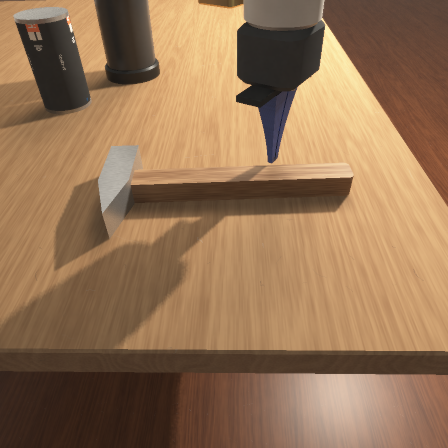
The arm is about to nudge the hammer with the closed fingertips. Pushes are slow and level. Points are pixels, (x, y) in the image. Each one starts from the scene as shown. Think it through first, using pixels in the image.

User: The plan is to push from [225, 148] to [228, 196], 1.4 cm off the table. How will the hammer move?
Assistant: Center of mass: [133, 181]
Looking along the push, its line passes 9.5 cm left of the center of mass.
Pushing on the left turns it clockwise.
Answer: It slides, and turns clockwise by about 25° (seen from above).

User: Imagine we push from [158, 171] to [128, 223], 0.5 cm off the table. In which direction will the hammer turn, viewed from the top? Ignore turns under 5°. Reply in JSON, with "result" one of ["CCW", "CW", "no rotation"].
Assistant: Center of mass: [133, 181]
Looking along the push, its line passes 1.4 cm left of the center of mass.
Pushing on the left turns it clockwise.
Answer: {"result": "CW"}

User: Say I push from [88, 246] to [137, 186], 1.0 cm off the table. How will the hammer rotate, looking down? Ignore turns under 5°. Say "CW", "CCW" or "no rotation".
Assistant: Center of mass: [133, 181]
Looking along the push, its line passes 0.4 cm right of the center of mass.
The fingertip meets that side 55° from head-on, so it slides along it, and the force ends up right of the center of mass.
That turns it counterclockwise.
Answer: CCW

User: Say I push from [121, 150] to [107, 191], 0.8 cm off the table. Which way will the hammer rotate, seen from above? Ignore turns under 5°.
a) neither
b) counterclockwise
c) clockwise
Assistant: Center of mass: [133, 181]
Looking along the push, its line passes 2.6 cm right of the center of mass.
Pushing on the right turns it counterclockwise.
Answer: b

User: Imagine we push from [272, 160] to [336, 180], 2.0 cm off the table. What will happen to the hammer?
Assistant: Center of mass: [133, 181]
Looking along the push, its line passes 10.0 cm left of the center of mass.
Pushing on the left turns it clockwise.
Answer: It slides, and turns clockwise by about 10° (seen from above).
